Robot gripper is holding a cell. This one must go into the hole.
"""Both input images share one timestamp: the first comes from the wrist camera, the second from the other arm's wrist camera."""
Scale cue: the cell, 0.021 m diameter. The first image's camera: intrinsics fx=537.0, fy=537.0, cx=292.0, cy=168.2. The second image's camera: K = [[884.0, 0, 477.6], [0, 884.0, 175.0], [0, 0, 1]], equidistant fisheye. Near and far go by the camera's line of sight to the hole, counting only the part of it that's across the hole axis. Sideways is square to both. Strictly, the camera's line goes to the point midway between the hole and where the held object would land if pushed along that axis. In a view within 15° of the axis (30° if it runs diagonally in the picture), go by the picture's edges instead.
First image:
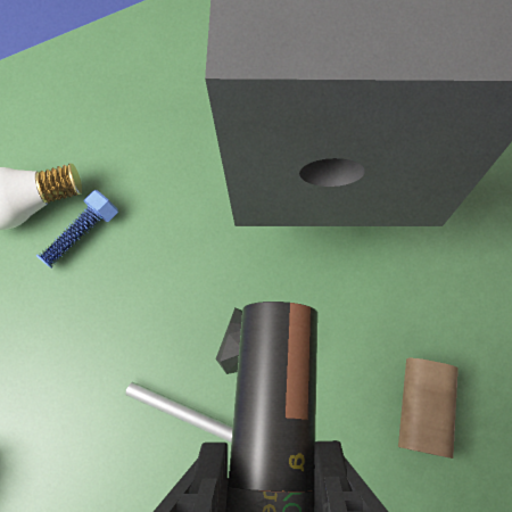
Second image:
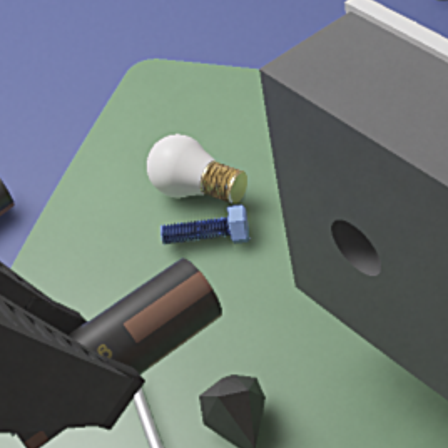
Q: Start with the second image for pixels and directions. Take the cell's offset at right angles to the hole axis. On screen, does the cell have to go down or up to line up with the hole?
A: Down
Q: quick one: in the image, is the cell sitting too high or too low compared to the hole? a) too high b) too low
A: a
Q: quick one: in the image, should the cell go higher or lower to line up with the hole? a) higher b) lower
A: b
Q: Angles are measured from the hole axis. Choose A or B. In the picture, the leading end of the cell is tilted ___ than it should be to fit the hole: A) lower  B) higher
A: A
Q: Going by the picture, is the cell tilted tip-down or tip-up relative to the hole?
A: tip-down
